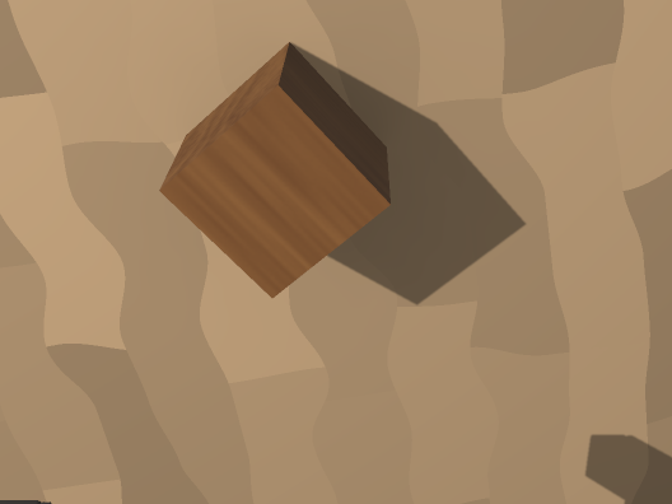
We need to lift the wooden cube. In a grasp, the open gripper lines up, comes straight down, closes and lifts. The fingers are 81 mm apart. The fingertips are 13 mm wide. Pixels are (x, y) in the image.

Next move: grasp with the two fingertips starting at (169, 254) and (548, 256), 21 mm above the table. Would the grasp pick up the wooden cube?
No.
